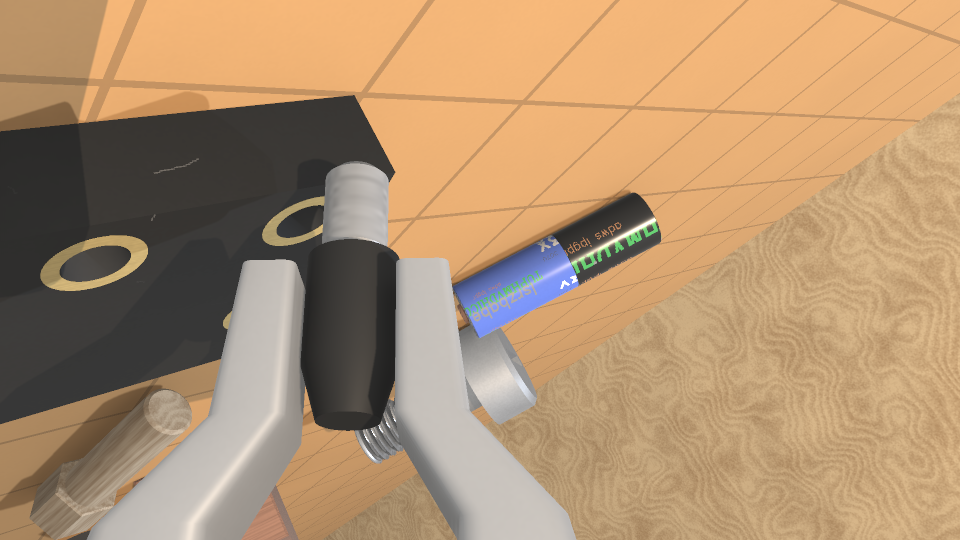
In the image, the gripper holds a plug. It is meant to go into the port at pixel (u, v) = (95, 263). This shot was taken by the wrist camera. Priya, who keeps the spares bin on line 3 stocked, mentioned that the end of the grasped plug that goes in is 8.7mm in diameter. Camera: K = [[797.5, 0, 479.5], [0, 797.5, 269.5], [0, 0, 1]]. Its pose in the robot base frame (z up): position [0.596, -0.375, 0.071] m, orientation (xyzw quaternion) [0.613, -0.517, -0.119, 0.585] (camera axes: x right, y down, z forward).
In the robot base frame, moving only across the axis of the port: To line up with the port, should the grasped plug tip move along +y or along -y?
+y

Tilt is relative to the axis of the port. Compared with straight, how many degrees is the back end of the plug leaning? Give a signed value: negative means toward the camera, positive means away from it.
-7°

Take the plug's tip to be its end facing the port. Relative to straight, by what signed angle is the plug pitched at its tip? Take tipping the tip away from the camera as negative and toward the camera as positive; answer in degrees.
-7°

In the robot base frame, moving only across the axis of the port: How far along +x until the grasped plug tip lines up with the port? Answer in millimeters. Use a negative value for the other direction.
-18.5

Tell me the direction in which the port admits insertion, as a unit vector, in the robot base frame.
[0.00, 0.00, -1.00]

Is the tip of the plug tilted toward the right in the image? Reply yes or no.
yes

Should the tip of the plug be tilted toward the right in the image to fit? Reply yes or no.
no

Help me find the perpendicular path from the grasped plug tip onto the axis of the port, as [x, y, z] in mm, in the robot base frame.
[-18.5, 32.1, 0.0]

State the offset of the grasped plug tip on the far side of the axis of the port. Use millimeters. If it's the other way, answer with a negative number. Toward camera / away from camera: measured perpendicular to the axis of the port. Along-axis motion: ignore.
-4.4

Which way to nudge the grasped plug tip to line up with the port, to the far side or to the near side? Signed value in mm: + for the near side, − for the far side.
-4.4

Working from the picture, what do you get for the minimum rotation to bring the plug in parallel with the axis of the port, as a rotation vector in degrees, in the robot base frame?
[26, 4, 0]

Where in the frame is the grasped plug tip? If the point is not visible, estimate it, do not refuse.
(357, 173)

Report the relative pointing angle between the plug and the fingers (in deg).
0 degrees

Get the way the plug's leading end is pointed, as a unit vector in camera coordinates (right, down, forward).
[-0.04, -0.89, 0.46]

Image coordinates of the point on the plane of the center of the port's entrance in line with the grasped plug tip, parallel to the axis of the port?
(345, 149)
